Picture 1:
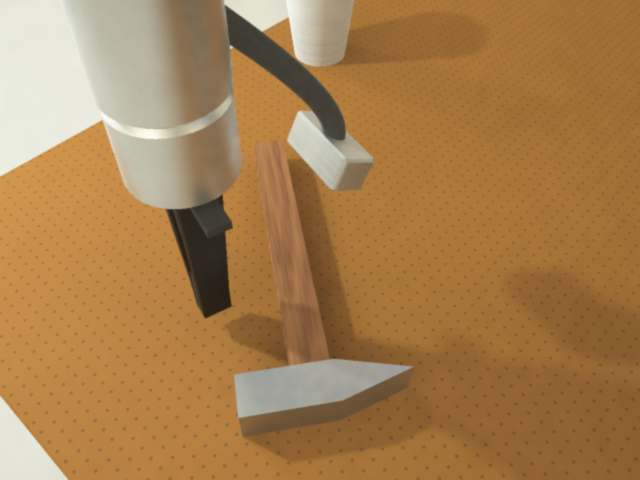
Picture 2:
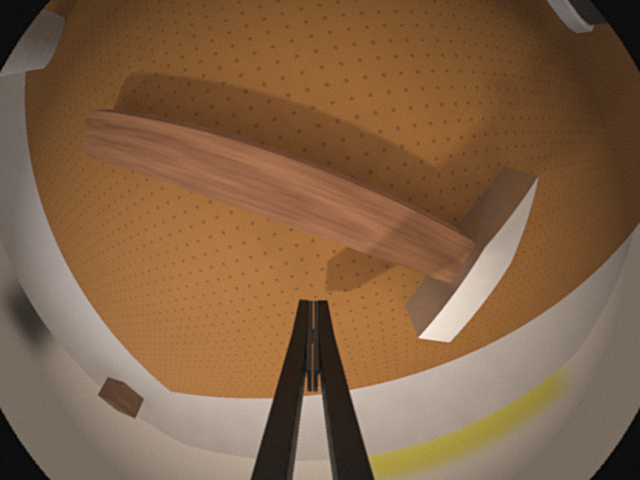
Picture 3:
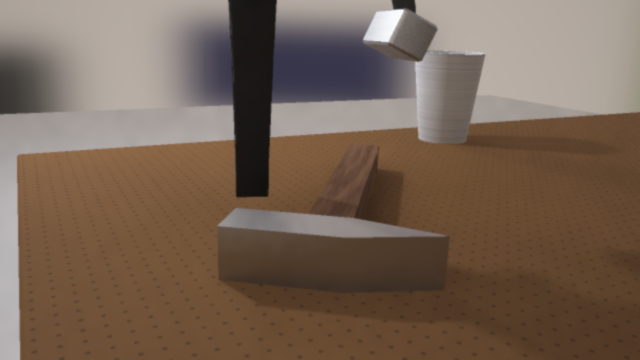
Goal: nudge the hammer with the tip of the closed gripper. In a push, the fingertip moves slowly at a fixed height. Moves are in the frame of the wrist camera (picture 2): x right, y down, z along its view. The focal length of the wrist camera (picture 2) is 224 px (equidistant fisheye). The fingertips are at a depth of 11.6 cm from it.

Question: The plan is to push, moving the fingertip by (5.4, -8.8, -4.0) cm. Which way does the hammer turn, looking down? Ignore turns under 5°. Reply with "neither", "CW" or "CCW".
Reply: CW

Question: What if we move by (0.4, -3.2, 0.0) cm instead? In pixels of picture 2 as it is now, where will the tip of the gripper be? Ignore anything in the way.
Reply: (320, 255)

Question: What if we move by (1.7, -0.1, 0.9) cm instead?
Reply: (342, 306)

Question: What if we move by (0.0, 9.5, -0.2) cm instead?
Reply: (314, 435)
